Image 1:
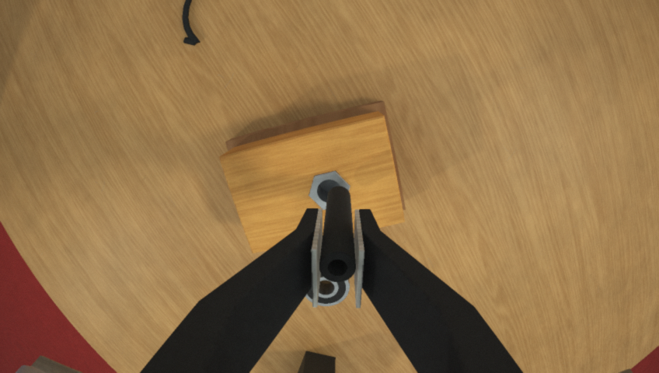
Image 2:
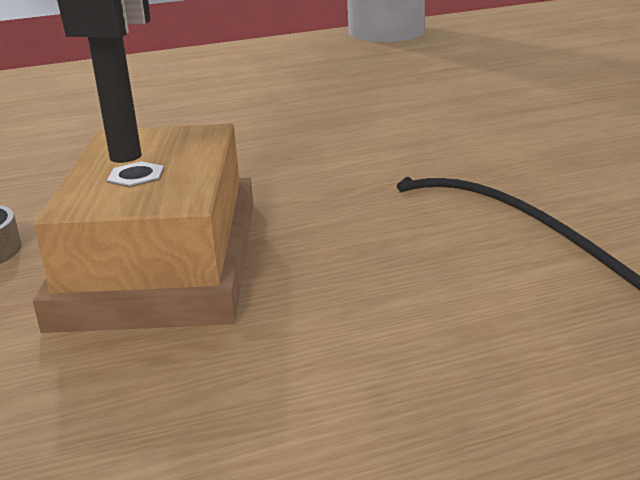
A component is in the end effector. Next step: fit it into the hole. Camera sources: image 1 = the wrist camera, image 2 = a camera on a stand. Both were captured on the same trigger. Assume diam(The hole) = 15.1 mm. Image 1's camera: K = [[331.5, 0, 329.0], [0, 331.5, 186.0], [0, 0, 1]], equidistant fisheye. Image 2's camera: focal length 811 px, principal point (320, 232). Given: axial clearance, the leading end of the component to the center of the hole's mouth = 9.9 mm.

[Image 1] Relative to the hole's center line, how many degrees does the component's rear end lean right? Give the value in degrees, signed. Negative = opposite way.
0

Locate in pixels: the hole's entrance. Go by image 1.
(329, 191)

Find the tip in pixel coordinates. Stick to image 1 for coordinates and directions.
(338, 197)

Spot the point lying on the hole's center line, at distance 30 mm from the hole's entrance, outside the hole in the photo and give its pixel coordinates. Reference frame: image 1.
(327, 209)

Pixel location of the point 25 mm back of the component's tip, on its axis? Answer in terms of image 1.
(338, 213)

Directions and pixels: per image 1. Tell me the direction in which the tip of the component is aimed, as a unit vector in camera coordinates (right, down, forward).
[0.03, -0.30, 0.95]

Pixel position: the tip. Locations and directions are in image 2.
(125, 156)

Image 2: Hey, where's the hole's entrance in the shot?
(135, 172)

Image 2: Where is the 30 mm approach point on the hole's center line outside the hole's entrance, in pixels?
(124, 107)

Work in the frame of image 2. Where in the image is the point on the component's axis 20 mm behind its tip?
(118, 112)

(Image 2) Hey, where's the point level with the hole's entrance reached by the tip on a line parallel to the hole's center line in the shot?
(129, 177)

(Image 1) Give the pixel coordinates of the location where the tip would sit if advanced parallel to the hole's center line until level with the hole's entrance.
(339, 191)

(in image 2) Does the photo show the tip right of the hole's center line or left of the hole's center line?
left

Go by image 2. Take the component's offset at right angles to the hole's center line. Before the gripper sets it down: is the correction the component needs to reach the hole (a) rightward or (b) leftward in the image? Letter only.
a
